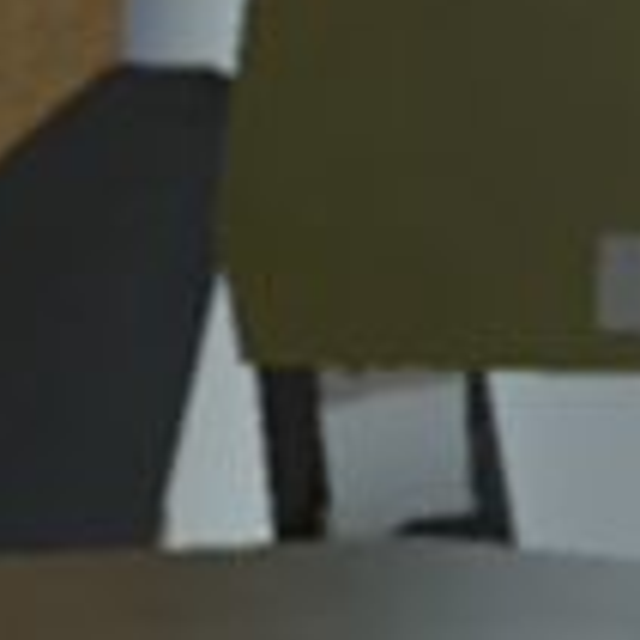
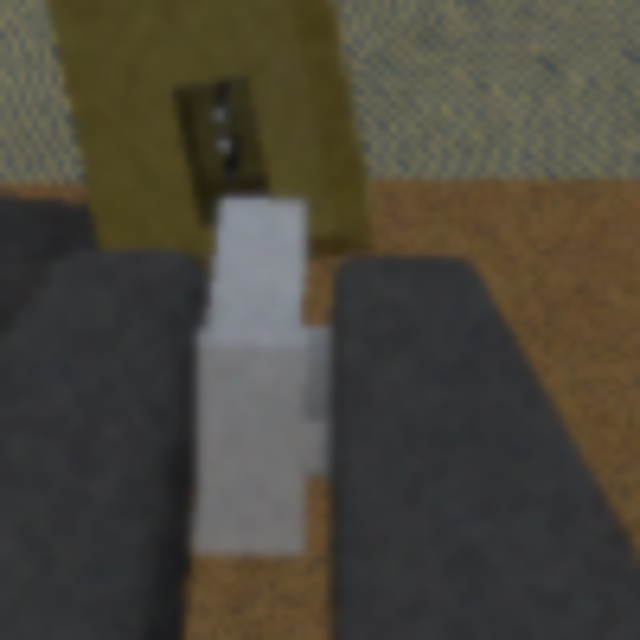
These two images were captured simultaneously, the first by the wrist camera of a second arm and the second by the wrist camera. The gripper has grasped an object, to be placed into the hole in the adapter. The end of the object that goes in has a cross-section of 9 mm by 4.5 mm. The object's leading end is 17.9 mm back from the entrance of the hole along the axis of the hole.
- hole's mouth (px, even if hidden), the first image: [415, 243]
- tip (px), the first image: [388, 363]
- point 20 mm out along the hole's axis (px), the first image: [428, 415]
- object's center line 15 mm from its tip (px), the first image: [397, 475]
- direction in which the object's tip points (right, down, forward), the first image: [0.02, -0.62, -0.78]
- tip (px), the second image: [262, 275]
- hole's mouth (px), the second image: [223, 152]
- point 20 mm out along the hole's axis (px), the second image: [210, 250]
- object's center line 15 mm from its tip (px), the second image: [256, 370]
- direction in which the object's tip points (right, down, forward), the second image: [0.01, -0.29, 0.96]
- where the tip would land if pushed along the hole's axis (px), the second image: [269, 185]
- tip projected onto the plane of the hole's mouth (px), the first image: [372, 205]
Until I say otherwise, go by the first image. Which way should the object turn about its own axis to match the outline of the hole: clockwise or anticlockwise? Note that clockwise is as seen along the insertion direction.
anticlockwise
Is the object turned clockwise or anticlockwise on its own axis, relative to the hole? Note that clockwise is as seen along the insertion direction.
clockwise
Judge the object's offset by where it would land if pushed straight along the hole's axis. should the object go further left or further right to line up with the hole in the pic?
further right
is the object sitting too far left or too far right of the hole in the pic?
too far left
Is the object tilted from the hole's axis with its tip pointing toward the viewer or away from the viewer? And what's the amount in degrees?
0°
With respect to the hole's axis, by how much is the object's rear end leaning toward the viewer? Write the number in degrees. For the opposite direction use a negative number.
0
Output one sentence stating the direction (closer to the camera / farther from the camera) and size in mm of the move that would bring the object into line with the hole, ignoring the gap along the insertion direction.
Move it 2.7 mm closer to the camera.
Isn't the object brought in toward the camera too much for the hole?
No
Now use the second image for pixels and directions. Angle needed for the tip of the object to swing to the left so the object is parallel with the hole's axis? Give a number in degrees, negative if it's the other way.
0
